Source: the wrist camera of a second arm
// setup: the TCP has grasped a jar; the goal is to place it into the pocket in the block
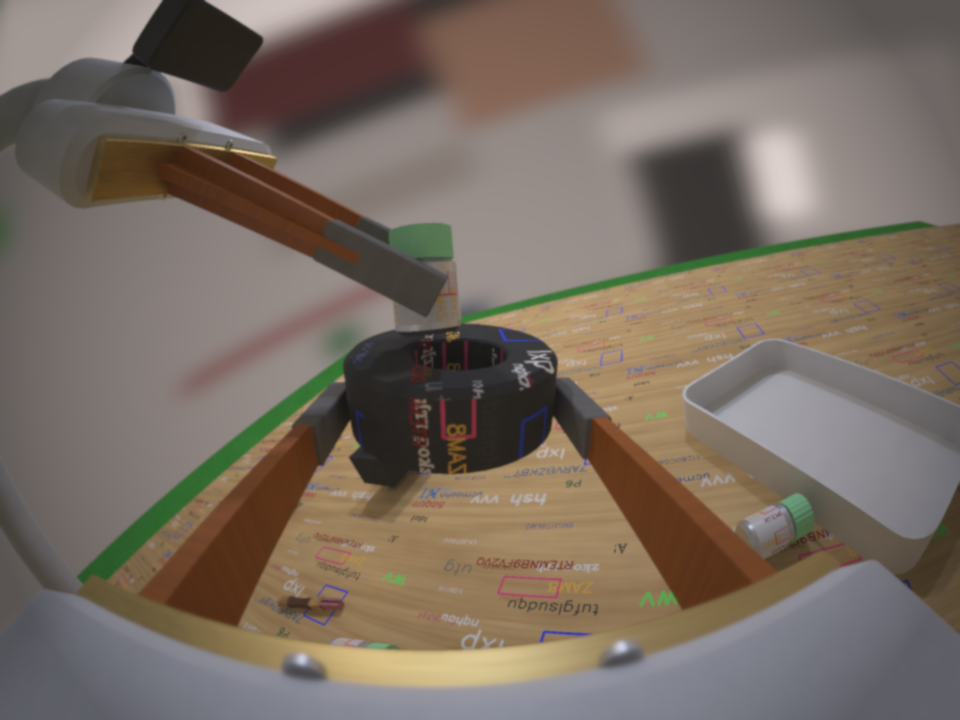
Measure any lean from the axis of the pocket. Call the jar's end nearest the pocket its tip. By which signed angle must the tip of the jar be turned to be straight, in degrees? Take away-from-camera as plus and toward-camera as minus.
+10°
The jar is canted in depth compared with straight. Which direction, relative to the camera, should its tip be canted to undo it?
Away from the camera
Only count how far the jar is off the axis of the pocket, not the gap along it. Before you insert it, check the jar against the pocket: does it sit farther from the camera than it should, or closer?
Farther
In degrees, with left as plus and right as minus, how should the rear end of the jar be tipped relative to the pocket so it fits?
-4°
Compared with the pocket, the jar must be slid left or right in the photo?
Right
